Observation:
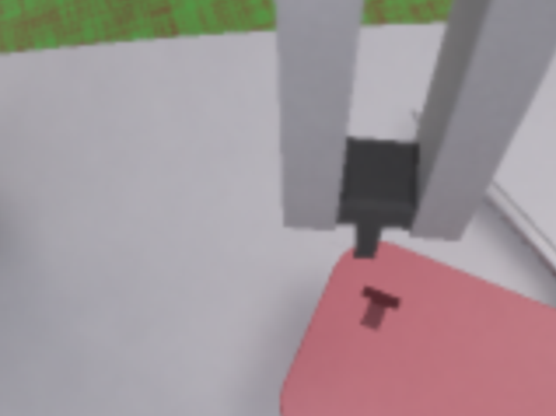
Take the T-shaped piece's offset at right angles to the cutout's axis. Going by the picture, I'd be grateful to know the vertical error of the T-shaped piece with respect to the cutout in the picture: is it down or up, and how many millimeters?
Up, 4.2 mm
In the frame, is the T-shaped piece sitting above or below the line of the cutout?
Above
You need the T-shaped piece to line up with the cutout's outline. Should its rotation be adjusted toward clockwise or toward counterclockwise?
It should be adjusted toward clockwise.
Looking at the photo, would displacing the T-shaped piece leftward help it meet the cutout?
No
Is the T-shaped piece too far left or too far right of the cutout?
left
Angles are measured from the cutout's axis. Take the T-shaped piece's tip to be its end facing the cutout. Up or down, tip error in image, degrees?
Down 3°
